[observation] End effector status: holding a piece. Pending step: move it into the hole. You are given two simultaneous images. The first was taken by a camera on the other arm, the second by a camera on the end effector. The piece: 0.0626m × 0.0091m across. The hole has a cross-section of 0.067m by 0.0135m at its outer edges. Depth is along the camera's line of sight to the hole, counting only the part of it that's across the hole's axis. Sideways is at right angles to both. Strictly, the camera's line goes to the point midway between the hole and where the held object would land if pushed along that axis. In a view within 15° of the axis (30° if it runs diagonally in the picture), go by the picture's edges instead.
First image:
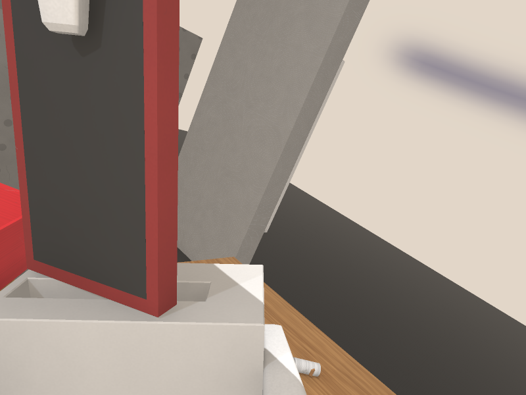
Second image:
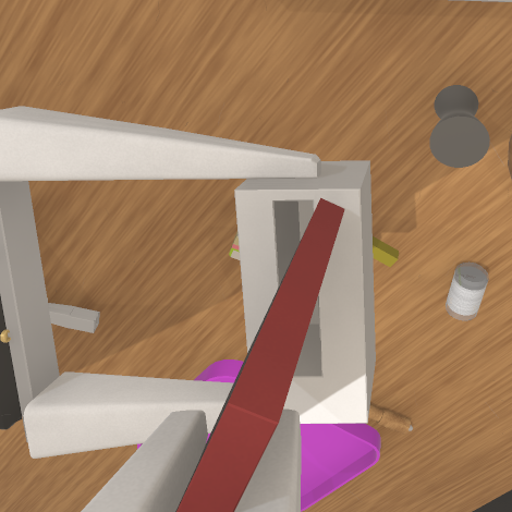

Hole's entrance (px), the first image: (112, 288)
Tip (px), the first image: (96, 286)
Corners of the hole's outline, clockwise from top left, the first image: (4, 296), (27, 278), (210, 282), (205, 300)
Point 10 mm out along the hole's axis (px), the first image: (110, 262)
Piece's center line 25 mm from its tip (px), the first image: (93, 218)
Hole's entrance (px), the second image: (298, 292)
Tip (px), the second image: (296, 279)
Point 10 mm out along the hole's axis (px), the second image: (293, 304)
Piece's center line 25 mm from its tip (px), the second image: (283, 312)
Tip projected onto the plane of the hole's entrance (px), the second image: (297, 278)
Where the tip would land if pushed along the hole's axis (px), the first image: (97, 288)

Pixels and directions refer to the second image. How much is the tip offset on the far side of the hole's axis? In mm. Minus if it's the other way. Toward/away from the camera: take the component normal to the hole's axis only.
-5

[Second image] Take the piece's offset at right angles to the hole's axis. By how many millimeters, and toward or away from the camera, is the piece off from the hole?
5 mm toward the camera.

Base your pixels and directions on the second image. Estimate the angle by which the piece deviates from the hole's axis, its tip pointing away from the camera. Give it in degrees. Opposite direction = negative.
-2

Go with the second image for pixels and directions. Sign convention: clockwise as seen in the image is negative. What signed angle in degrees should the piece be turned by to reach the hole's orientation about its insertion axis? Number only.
27

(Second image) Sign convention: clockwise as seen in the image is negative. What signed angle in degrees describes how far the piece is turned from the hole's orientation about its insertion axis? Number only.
-27

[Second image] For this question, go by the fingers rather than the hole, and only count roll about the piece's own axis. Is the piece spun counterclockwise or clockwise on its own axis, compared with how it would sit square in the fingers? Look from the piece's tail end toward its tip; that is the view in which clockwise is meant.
Clockwise

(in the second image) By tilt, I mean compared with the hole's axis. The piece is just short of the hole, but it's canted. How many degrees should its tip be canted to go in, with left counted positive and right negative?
-2°

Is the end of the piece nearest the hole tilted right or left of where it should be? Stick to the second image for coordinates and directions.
left

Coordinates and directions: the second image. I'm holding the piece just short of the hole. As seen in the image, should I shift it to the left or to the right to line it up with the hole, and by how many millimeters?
To the right, 2 mm

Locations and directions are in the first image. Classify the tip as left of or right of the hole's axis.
Left

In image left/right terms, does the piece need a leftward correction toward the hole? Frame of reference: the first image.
No
